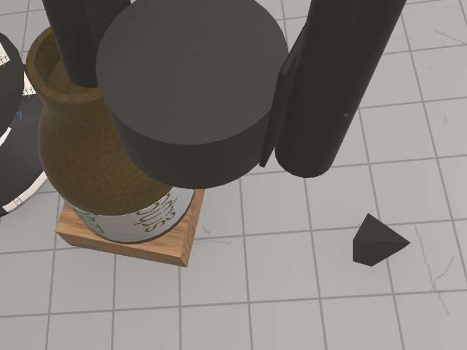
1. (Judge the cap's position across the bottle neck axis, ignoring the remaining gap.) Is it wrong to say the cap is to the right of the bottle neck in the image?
No
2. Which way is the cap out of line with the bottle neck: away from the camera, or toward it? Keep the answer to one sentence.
It is out of line toward the camera.
